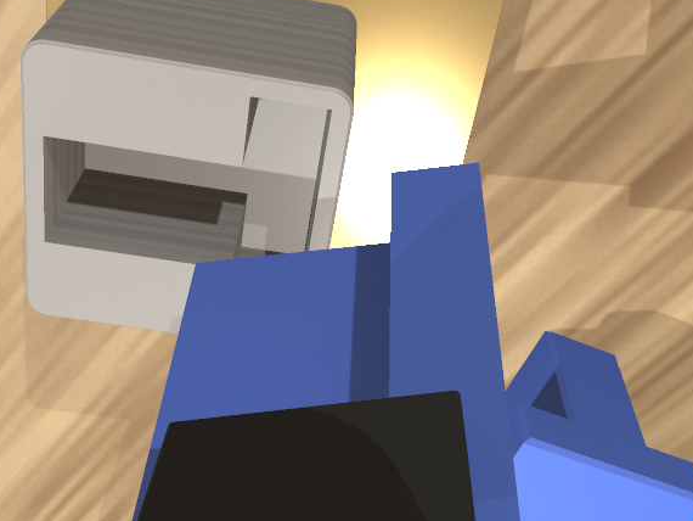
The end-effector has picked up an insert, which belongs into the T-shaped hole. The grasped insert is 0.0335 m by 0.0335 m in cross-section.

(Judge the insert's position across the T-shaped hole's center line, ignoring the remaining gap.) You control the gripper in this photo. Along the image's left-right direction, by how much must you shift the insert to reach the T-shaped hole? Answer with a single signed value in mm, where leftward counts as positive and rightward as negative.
+22 mm
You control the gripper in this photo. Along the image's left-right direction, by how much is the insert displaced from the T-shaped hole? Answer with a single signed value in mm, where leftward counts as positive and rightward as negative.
-22 mm
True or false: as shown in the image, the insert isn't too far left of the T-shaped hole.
True
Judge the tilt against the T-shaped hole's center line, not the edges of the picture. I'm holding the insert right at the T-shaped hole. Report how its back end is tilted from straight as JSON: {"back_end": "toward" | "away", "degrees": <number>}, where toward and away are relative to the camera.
{"back_end": "away", "degrees": 7}
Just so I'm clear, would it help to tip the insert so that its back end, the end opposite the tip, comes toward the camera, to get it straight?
Yes
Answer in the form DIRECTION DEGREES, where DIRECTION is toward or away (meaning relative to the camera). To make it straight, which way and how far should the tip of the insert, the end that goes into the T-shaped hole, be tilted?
away 7
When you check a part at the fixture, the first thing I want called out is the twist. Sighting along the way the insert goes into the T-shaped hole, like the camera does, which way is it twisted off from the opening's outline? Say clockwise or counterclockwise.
counterclockwise
